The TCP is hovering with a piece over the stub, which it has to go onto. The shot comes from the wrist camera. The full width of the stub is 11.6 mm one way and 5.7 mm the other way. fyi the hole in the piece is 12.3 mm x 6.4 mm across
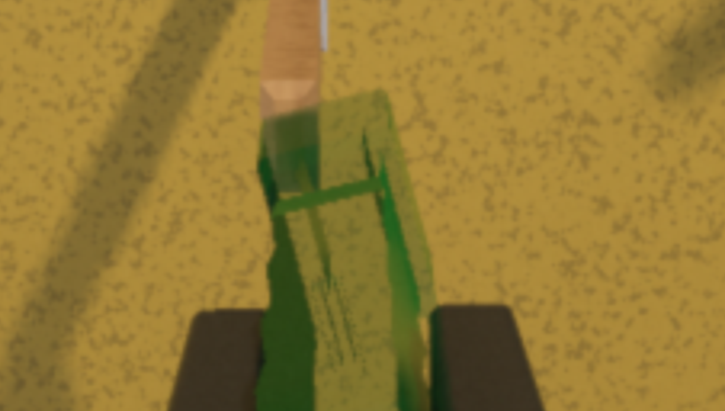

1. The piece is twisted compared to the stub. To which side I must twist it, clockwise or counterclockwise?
Clockwise
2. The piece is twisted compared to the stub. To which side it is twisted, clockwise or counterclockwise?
Counterclockwise
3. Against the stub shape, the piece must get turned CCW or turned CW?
CW
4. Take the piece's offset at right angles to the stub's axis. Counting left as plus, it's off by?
-6 mm
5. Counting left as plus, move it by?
6 mm
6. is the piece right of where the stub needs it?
yes
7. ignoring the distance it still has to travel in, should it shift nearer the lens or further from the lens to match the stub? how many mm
nearer the lens, 4 mm
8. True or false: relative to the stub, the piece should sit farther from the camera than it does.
False
